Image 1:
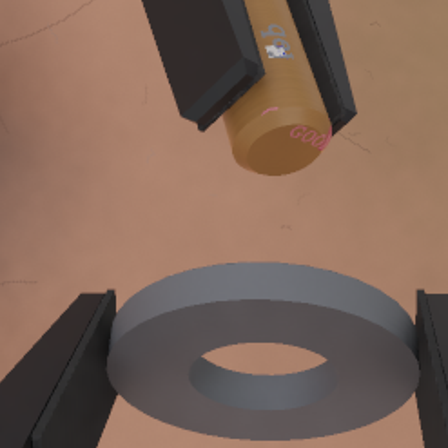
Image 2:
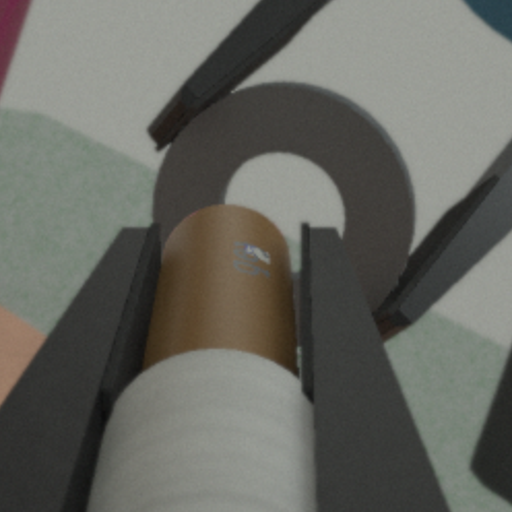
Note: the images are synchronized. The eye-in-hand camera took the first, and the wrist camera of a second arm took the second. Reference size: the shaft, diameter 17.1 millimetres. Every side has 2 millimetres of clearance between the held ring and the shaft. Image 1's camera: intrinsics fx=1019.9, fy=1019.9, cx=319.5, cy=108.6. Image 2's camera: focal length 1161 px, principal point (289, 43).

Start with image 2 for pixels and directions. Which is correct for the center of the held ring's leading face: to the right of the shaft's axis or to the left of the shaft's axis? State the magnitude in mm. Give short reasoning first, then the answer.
Leading end at (280, 217), shaft at (227, 258)
Gap along the axis ≈ 32.8 mm
Pushed straight on, it lands at (285, 311)
Its miss has a component of 58.1 px to the right
Scale that way ≈ 7.4 px/mm
Offset = 58.1 / 7.4 = 7.9 mm
=> Right, 7.9 mm

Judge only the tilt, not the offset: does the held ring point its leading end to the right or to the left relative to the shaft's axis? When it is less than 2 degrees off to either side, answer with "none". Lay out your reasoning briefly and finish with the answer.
Leading end at (280, 217)
10 mm back along its center line: (290, 204)
If it were straight, that would be at (279, 194)
The difference has a component of 11.3 px to the right
At about 5.82 px/mm, that's 11.3 / 5.82 = 1.9 mm
Its back end leans asin(1.9 / 10) = 11° that way, so its leading end points to the left
=> Left

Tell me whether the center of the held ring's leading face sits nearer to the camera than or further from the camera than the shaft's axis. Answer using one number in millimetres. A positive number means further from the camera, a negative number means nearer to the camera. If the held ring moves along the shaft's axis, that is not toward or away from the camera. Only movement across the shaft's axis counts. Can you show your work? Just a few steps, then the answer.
Image 2: leading end at (280, 217), shaft at (227, 258)
Image 1: leading end at (265, 341), shaft at (285, 150)
Let g be the gap along the axis, d the offset away from image 2's camera, and s the offset to the right in image 2
s ≈ 7.8 mm
In image 2 it looks 7.0 mm out along the axis: 0.42 g - 0.91 d + 0.05 s = 7.0
In image 1 it looks 25.2 mm out along the axis: 0.8 g + 0.36 d - 0.48 s = 25.2
Solving: g = 32.7 mm, d = 7.8 mm
=> 7.8

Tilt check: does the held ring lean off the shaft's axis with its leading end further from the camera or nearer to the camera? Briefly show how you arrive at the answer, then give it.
Leading end at (280, 217)
10 mm back along its center line: (290, 204)
If it were straight, that would be at (279, 194)
The difference has a component of 10.1 px further from the camera
At about 5.44 px/mm, that's 10.1 / 5.44 = 1.9 mm
Its back end leans asin(1.9 / 10) = 11° that way, so its leading end points nearer to the camera
=> Nearer
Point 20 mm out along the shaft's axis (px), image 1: (317, 250)
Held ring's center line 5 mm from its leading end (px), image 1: (264, 374)
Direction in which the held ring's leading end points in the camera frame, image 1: [0.00, -0.76, 0.65]
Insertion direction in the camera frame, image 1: [-0.26, -0.74, 0.62]
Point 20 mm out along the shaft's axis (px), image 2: (230, 201)
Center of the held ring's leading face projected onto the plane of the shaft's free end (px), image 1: (219, 166)
